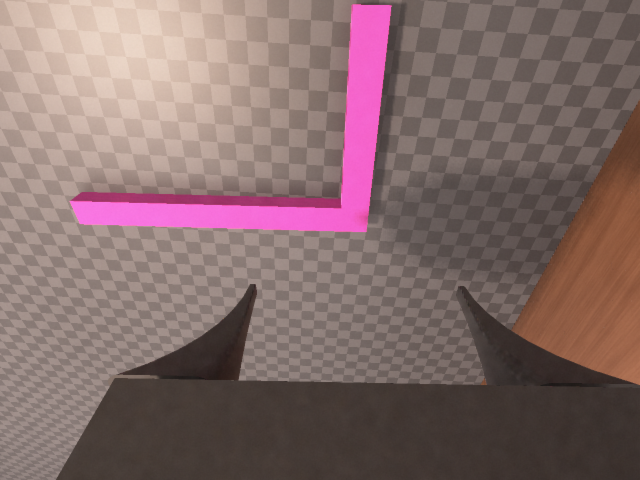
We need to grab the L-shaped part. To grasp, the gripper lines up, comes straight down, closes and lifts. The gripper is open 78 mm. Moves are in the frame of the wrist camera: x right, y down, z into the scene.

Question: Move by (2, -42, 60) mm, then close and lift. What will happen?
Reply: A finger hits the L-shaped part on the way in.
